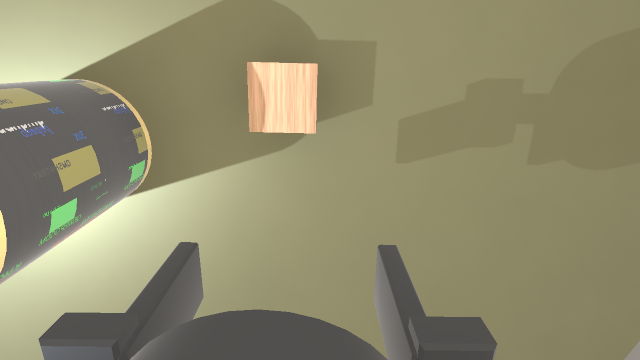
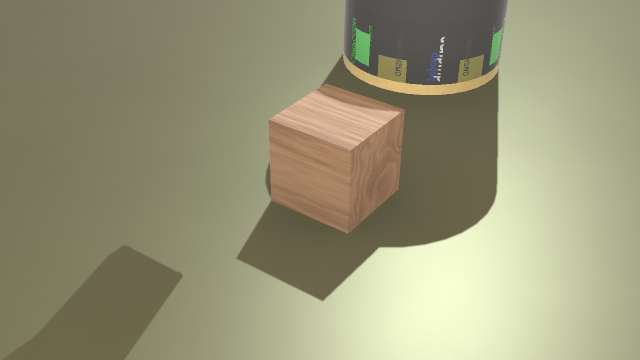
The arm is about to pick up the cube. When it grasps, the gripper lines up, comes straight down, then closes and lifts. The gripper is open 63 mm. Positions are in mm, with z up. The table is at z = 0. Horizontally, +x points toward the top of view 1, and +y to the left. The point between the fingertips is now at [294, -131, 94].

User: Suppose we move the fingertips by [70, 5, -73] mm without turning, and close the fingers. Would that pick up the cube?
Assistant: Yes

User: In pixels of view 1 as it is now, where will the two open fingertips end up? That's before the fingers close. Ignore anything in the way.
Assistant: [224, 65] and [350, 67]

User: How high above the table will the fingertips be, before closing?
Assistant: 21 mm
